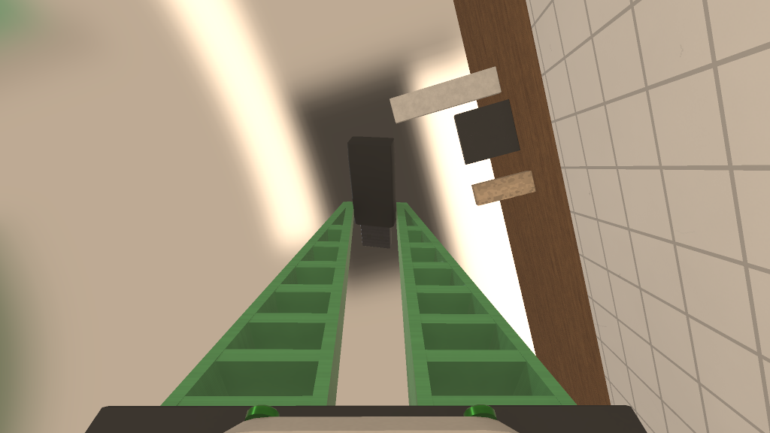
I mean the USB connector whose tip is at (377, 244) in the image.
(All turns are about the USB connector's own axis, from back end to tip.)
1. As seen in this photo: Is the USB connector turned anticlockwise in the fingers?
No

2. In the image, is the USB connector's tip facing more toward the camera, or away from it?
Away

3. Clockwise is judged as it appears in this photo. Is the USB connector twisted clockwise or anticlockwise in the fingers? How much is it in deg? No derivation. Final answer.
Clockwise, 13°
